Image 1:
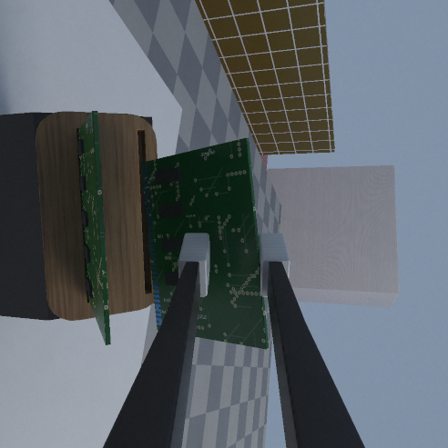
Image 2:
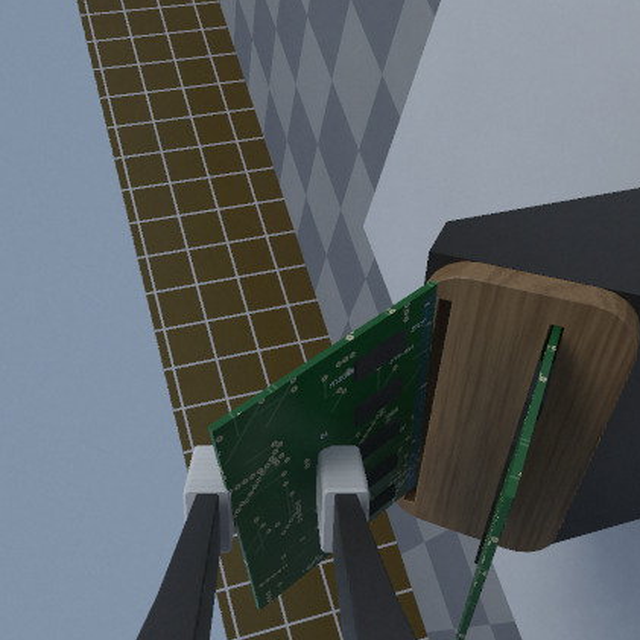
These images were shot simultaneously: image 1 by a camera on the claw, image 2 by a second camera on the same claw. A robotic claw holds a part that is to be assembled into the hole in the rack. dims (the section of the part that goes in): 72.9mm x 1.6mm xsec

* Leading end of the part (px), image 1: (150, 246)
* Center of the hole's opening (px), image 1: (144, 213)
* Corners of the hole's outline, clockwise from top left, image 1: (137, 130), (144, 130), (151, 292), (145, 293)
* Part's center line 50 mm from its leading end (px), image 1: (240, 243)
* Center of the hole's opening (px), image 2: (425, 415)
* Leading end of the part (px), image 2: (423, 399)
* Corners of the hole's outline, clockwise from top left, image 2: (439, 300), (451, 303), (414, 502), (405, 499)
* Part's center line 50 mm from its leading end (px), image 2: (265, 515)
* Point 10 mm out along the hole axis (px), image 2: (414, 440)
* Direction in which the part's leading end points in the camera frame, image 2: [0.78, -0.52, 0.36]
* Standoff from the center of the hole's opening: 8.9 mm
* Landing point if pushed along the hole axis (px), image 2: (433, 377)
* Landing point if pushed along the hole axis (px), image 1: (145, 243)

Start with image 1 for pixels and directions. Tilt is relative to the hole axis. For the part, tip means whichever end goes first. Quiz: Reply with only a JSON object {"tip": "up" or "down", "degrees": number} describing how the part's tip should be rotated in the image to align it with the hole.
{"tip": "up", "degrees": 7.0}

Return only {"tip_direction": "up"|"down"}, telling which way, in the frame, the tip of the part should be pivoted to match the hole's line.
{"tip_direction": "up"}

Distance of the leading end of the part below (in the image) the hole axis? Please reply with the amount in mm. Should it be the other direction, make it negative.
13.8

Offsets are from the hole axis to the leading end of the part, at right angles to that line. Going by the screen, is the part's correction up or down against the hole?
The correction is up on the screen.

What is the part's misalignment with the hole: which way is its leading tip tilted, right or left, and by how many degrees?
Left, 25.7 degrees

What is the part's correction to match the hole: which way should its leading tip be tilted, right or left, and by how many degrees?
Right, 25.7 degrees

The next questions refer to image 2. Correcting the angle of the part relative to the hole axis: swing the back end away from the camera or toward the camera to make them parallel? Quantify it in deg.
Toward, 11.8°

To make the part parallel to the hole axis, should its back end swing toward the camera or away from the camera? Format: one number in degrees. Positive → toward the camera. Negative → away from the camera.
11.8
